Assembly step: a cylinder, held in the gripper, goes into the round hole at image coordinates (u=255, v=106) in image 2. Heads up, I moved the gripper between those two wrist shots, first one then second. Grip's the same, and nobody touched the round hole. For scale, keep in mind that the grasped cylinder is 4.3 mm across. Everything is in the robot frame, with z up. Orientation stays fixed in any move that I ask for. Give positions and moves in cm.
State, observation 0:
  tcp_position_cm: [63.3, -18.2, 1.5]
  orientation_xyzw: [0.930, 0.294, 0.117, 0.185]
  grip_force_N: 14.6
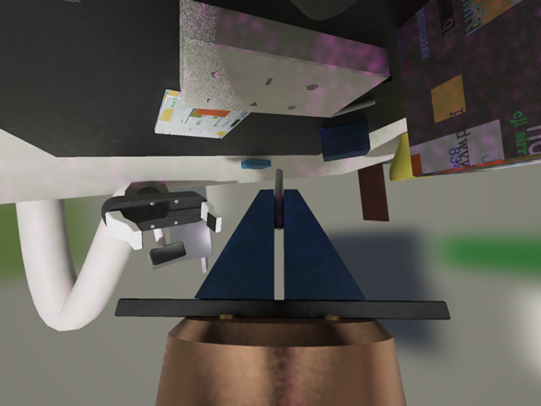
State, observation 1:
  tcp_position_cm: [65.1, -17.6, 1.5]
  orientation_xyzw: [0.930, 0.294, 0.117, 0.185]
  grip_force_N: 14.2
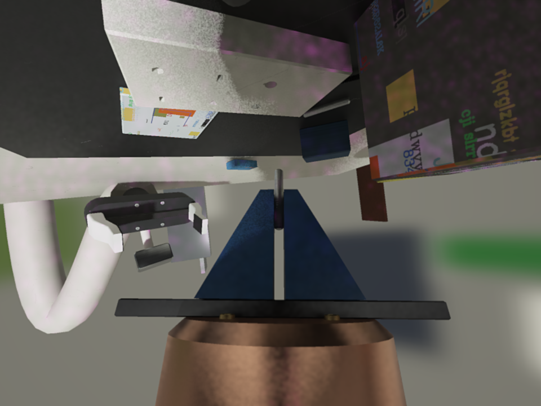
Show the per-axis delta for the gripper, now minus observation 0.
[1.8, 0.6, 0.0]
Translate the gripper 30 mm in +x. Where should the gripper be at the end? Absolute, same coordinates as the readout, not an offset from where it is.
[68.1, -17.6, 1.5]
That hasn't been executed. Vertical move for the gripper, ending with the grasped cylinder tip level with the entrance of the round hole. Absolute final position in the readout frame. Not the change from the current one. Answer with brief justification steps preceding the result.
Now at [65.1, -17.6, 1.5]
Move by [0.0, 0.0, -3.3]
x: 65.1 + 0.0 = 65.1
y: -17.6 + 0.0 = -17.6
z: 1.5 - 3.3 = -1.8
Final answer: [65.1, -17.6, -1.8]
